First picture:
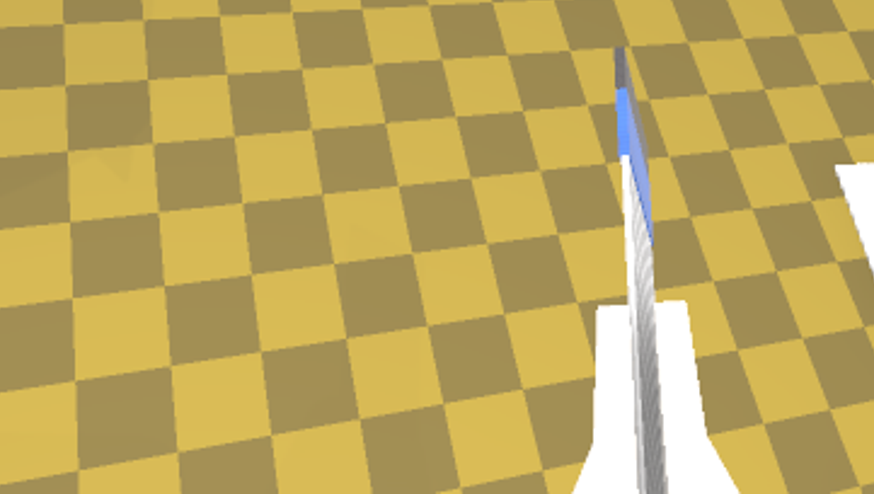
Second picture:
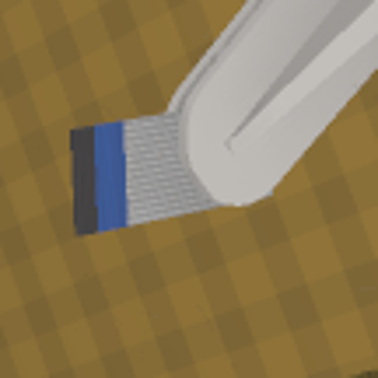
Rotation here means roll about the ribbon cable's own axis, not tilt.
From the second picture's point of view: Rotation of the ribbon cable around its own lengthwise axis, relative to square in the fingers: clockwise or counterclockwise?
Clockwise
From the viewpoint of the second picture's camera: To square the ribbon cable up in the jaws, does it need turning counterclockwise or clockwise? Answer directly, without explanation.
Counterclockwise
